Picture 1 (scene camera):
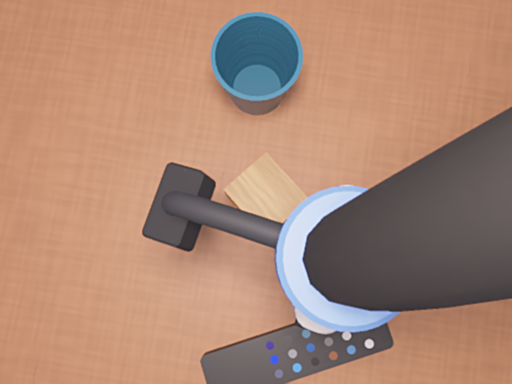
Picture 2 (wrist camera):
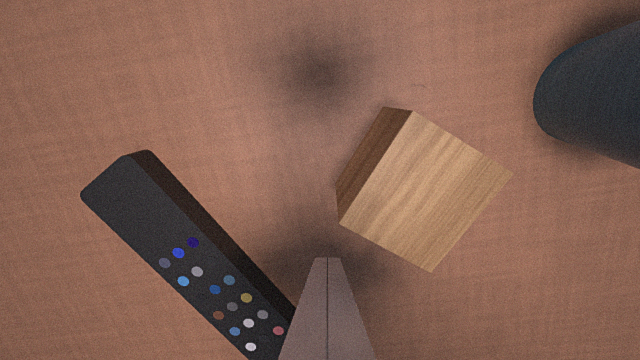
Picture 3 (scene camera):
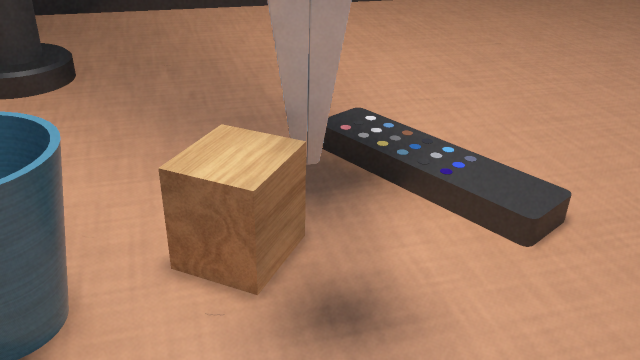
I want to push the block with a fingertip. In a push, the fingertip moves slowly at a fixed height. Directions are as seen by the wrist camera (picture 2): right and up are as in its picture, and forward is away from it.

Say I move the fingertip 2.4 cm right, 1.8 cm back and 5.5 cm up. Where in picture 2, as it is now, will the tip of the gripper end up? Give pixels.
[377, 161]

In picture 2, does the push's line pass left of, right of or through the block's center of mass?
Left of it

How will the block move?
It slides, and turns clockwise by about 25° (seen from above).

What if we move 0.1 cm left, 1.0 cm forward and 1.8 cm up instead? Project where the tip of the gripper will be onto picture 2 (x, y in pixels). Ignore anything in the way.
[325, 225]

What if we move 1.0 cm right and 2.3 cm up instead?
[344, 220]
